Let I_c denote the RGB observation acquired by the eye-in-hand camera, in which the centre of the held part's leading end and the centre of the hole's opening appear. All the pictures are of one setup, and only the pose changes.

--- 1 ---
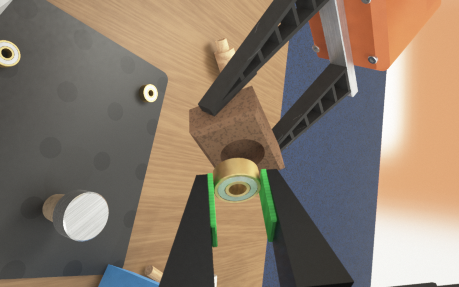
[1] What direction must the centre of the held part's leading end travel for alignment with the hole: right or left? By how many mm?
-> Right, 4.0 mm
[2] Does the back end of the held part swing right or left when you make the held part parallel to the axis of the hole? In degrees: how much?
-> 0°
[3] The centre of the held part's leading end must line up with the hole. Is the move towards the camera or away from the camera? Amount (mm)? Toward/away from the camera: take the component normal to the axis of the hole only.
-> Away, 1.5 mm
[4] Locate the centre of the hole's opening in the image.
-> [242, 155]
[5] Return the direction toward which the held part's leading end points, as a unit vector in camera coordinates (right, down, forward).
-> [-0.10, -0.71, 0.70]

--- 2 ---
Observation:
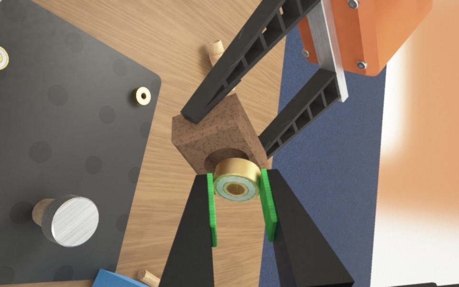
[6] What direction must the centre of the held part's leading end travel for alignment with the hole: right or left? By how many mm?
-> Left, 4.0 mm
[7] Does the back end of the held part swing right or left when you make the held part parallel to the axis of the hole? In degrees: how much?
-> Right, 13°
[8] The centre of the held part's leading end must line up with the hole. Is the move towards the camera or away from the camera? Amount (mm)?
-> Away, 1.1 mm
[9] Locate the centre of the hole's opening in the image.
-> [226, 163]
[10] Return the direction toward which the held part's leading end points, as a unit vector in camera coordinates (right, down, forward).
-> [0.14, -0.71, 0.69]

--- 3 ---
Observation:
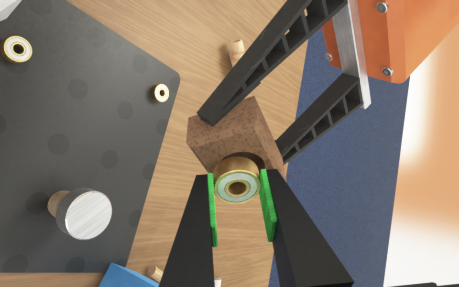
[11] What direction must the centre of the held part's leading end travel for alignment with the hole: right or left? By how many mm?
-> Right, 2.5 mm
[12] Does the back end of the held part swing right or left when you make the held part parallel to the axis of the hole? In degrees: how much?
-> Left, 3°
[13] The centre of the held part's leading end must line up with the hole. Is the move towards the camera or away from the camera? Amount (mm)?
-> Towards, 0.4 mm
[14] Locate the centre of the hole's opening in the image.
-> [241, 167]
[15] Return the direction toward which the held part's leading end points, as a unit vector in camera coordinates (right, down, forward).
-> [-0.08, -0.61, 0.79]
